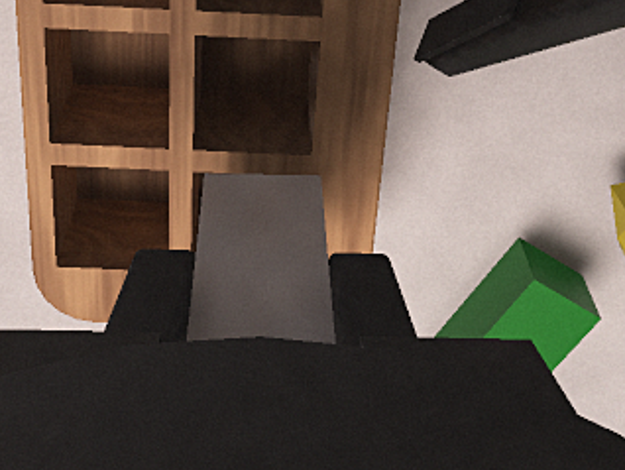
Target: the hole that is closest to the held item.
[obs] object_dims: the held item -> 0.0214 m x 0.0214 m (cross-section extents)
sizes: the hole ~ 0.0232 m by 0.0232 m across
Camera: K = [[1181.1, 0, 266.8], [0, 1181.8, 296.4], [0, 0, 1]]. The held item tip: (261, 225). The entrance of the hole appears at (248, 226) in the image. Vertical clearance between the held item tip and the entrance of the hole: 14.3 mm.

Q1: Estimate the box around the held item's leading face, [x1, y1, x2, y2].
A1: [204, 172, 320, 274]

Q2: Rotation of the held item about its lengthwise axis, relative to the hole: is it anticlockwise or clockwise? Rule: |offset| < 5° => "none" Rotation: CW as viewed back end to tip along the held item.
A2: none

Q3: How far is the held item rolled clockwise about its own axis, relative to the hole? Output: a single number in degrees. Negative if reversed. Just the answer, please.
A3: -2

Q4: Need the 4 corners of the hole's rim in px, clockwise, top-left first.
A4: (192, 171), (310, 177), (302, 277), (190, 272)

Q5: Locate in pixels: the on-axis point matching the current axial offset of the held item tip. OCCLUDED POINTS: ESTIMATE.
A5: (247, 261)

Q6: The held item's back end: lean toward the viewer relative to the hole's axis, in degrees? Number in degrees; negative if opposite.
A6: 0

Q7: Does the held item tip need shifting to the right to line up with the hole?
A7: No

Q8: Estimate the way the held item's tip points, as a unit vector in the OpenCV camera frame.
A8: [0.00, -0.52, 0.85]

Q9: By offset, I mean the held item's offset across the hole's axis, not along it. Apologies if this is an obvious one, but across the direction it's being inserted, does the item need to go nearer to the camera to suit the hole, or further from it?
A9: further

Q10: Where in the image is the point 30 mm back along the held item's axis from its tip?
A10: (260, 310)

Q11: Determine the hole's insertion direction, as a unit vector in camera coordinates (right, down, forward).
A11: [0.00, -0.53, 0.85]

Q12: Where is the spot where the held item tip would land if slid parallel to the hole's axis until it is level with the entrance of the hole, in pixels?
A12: (262, 190)
